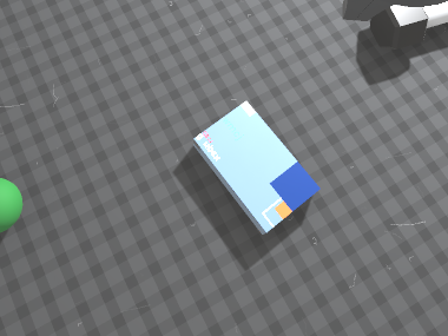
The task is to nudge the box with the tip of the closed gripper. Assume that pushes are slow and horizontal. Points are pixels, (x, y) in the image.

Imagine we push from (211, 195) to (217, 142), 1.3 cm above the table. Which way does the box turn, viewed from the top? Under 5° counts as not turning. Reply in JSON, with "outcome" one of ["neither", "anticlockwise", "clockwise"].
{"outcome": "clockwise"}
